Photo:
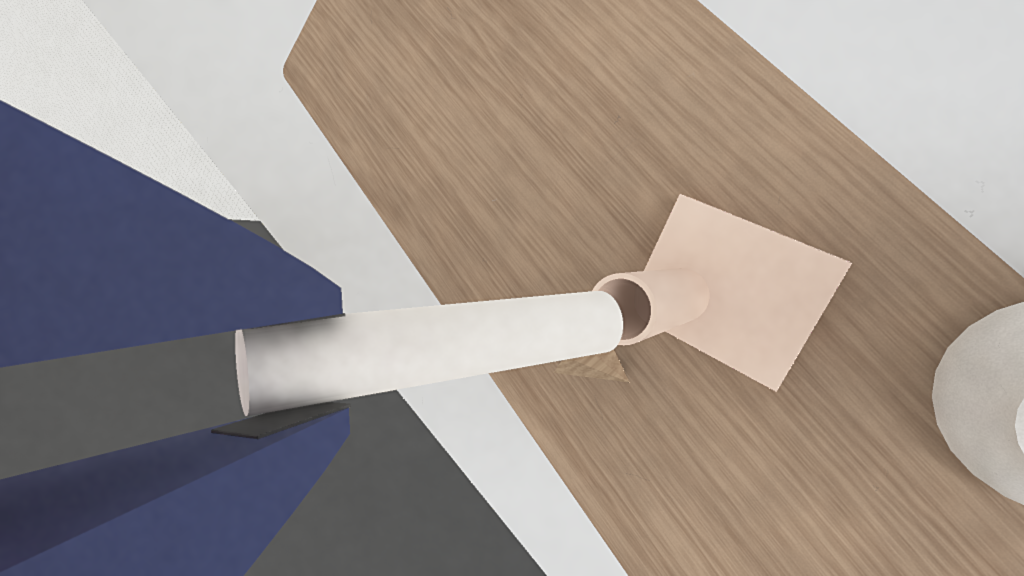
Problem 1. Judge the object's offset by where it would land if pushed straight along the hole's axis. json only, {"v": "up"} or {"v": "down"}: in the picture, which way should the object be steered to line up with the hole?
{"v": "up"}
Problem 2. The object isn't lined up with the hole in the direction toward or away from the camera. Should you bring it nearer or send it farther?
Farther
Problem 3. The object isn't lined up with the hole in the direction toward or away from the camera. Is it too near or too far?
Too near
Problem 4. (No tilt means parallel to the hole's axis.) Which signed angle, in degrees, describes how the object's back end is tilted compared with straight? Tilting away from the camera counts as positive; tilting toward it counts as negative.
+23.0°
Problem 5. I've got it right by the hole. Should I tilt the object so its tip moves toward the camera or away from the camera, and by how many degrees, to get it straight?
Tip away from the camera, 23.0°
